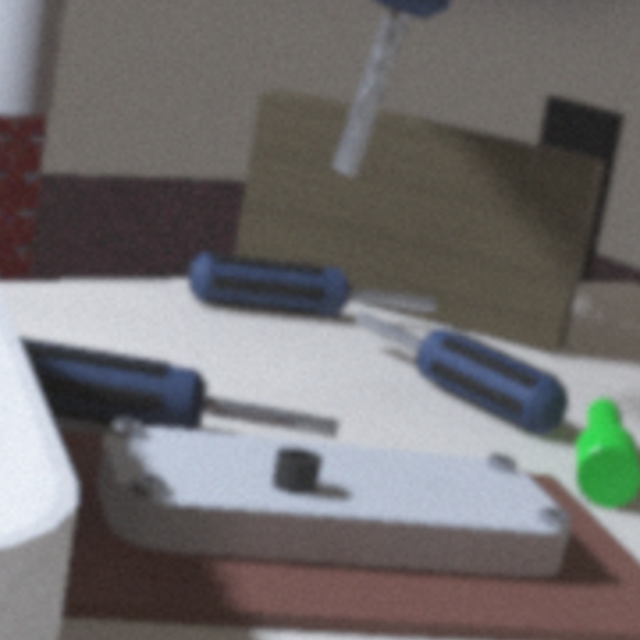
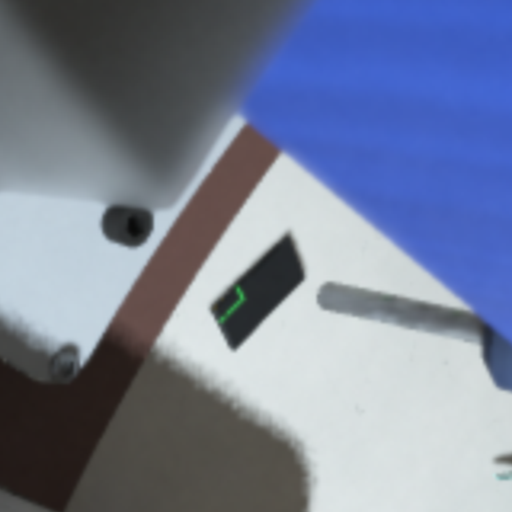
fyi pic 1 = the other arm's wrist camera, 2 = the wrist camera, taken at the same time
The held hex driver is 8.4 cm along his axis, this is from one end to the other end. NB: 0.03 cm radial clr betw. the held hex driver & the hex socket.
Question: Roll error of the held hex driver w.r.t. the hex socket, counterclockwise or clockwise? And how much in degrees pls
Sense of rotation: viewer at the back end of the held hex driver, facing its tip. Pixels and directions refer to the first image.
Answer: Hard to tell from this view: probably between 14 degrees clockwise and 24 degrees counterclockwise. A closer look or another angle would help.

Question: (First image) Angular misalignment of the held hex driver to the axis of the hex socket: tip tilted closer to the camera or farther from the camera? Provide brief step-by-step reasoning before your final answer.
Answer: If it were straight, the held hex driver would be seen about 82° from end-on
It's seen about 78° from end-on
Its back end leans 82 - 78 = 4° closer to the camera, so its tip points farther from the camera
So: Farther

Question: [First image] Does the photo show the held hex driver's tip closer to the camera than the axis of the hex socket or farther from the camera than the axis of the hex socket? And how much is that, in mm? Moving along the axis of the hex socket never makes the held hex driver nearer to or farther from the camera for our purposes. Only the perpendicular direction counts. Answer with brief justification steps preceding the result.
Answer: The first image: tip at (343, 171), hex socket at (300, 455)
The second image: tip at (323, 295), hex socket at (136, 225)
Let g be the gap along the axis, d the offset away from the first image's camera, and s the offset to the right in the first image
s ≈ -1.4 mm
In the first image it looks 53.1 mm out along the axis: 0.95 g + 0.32 d = 53.1
In the second image it looks 33.4 mm out along the axis: 0.58 g - 0.63 d + 0.51 s = 33.4
Solving: g = 56.6 mm, d = -2.1 mm
So: 2.1 mm closer
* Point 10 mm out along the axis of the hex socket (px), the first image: (309, 407)
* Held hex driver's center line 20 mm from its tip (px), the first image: (378, 70)
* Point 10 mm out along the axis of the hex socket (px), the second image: (163, 233)
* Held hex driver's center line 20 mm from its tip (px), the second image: (427, 317)
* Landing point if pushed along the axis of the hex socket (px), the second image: (134, 236)
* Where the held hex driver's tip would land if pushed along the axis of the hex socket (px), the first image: (292, 456)
